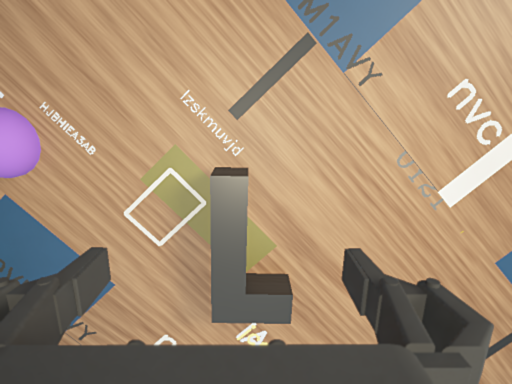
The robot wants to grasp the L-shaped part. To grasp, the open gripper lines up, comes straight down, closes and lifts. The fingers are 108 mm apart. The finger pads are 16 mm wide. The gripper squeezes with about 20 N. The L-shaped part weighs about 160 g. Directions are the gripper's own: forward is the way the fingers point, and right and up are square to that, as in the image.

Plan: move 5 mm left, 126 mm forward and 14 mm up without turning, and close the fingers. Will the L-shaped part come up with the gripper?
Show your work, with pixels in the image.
Open fingertips: [166, 174] and [295, 175]
Their height above the table: 10 mm
Way in: clear.
The fingers overlap it by 25 mm from their tips.
Width at the pads: 28 mm
Once gripped, the pads press on it head-on.
Weight: about 160 g
Center of mass: [239, 258], 74 mm horizontally from the middle of where it's gripped
The pads can hold that.
Answer: Yes.

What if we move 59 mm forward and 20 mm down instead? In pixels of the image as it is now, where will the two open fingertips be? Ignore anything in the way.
[151, 247] and [314, 247]

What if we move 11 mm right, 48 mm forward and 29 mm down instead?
[165, 266] and [334, 267]
